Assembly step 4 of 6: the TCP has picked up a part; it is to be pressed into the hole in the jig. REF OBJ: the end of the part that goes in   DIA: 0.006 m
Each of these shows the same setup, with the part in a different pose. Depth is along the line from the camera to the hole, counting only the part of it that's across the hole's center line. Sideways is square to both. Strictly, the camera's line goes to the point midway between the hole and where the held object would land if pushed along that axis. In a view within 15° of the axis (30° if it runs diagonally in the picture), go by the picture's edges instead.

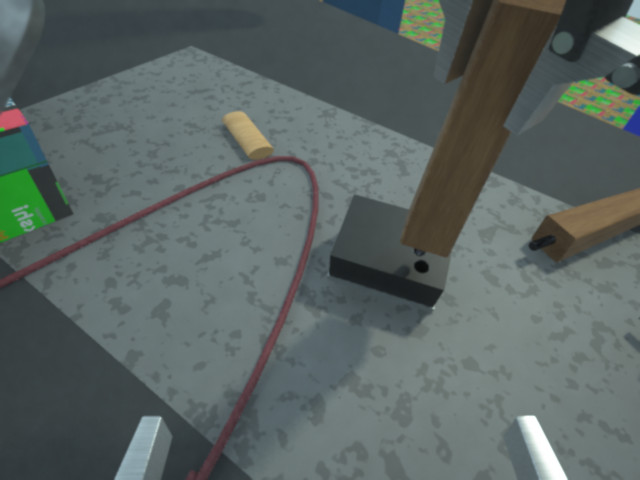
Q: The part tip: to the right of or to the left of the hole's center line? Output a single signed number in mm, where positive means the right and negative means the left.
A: -3.9
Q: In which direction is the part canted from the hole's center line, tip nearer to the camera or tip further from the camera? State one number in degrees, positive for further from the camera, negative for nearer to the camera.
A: -2

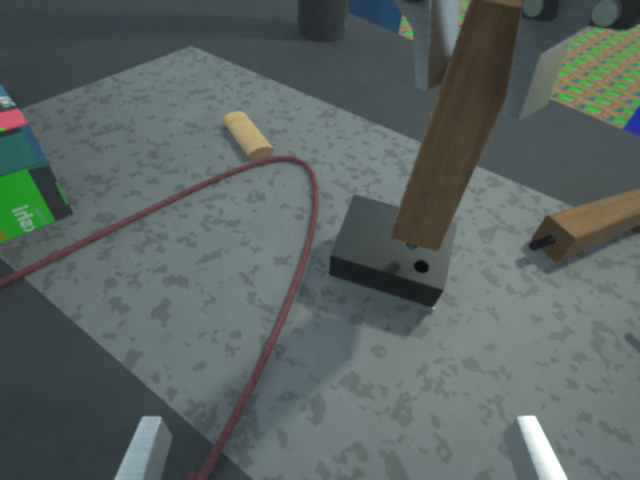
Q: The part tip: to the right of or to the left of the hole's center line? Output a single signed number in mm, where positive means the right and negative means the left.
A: -8.5
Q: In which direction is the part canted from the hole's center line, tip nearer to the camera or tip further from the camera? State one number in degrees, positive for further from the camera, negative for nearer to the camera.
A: 0

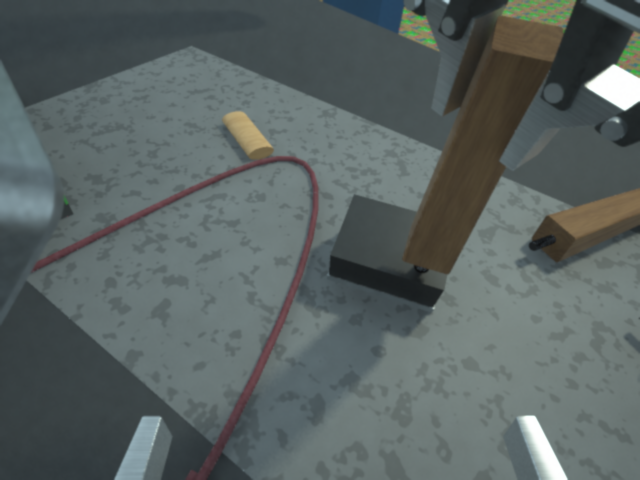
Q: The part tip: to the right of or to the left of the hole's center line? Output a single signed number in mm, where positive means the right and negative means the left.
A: 0.0
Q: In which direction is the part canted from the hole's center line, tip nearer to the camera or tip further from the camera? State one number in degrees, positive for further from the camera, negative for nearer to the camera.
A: 0

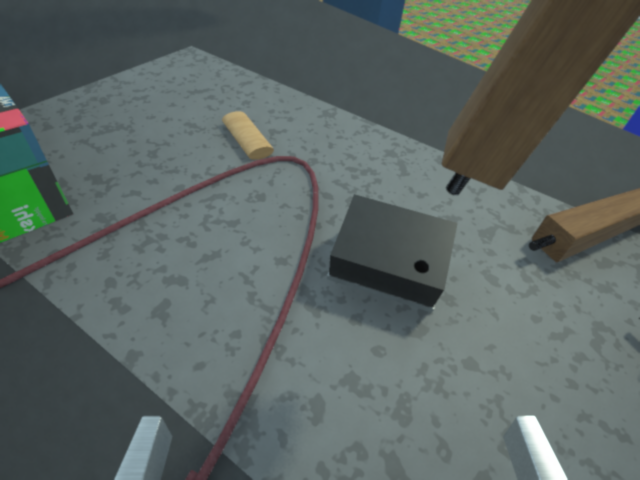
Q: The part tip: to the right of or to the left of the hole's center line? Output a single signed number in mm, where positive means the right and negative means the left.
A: -1.5
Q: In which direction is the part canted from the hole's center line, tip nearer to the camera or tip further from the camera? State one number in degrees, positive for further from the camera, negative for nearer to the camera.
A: -7
